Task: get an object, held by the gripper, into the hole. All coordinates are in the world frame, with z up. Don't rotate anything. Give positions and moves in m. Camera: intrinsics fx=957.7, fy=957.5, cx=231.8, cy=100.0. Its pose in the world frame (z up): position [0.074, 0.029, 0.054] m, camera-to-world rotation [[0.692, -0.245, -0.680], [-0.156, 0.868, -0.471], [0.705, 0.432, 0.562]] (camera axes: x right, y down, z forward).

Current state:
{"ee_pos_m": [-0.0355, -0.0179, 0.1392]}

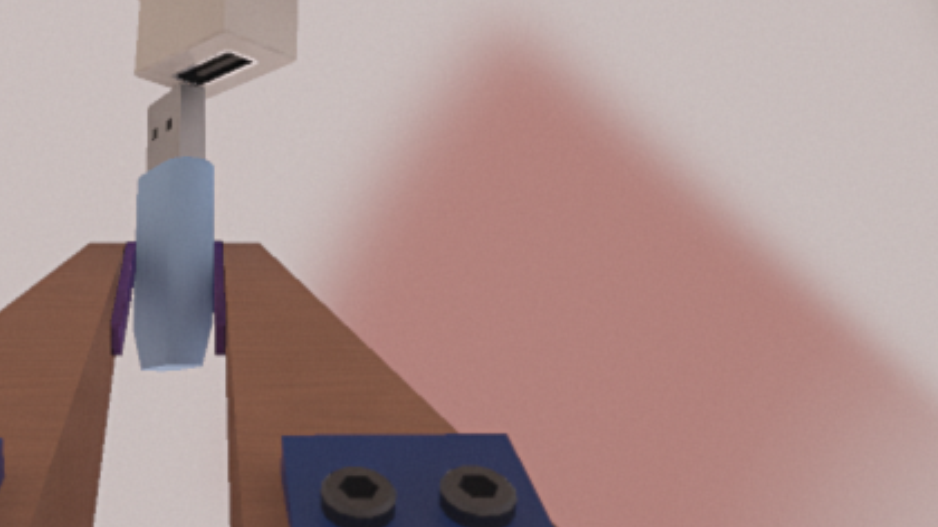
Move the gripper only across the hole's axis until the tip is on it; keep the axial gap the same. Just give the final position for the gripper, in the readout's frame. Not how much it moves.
[-0.0237, -0.0174, 0.1363]

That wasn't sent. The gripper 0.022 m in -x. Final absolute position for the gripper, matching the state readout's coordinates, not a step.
[-0.0575, -0.0179, 0.1392]
